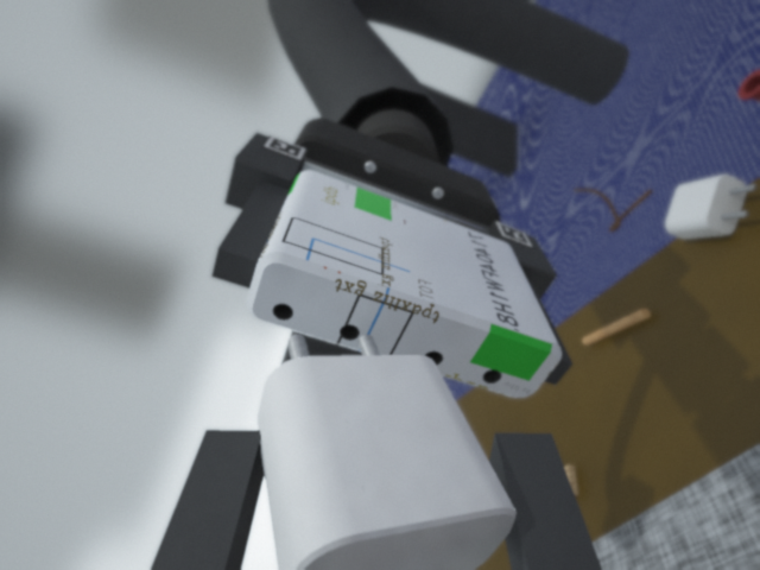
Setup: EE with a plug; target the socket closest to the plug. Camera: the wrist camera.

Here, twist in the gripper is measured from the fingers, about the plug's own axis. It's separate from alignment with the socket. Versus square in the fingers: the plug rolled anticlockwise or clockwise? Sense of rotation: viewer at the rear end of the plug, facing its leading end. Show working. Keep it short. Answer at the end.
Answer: Across its leading end, its midline runs from [287, 339] to [372, 339]
Square in the fingers, that would run from [287, 349] to [373, 330]
So it's rolled about 17° clockwise
Answer: clockwise

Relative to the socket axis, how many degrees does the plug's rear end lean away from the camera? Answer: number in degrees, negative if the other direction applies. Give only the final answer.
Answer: 3

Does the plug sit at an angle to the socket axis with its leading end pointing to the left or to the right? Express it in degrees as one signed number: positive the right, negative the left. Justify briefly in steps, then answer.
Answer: Leading end at [331, 339]
50 mm back along its center line: [394, 526]
If it were straight, that would be at [304, 524]
The difference has a component of 92.1 px to the right
At about 5.63 px/mm, that's 92.1 / 5.63 = 16.4 mm
Its rear end leans asin(16.4 / 50) = 19° that way, so its leading end points to the left
Answer: -19

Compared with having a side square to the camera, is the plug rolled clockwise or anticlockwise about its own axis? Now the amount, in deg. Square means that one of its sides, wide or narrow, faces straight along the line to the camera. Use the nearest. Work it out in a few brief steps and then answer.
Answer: Across its leading end, its midline runs from [287, 339] to [372, 339]
Square to the camera, that would run from [288, 354] to [373, 324]
So it's rolled about 27° clockwise
Answer: 27 degrees clockwise

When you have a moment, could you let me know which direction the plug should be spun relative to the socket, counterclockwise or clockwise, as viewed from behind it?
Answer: Clockwise

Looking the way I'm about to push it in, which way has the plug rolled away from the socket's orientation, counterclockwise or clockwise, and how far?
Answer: Counterclockwise, 5°.

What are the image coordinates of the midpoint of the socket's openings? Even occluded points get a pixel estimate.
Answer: [316, 322]

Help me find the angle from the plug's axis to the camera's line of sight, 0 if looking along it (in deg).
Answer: 46

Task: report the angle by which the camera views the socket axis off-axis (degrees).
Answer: 38

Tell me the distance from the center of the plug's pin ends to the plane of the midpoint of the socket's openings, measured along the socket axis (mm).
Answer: 6.9

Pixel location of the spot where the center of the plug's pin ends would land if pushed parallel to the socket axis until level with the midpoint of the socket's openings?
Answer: [333, 323]
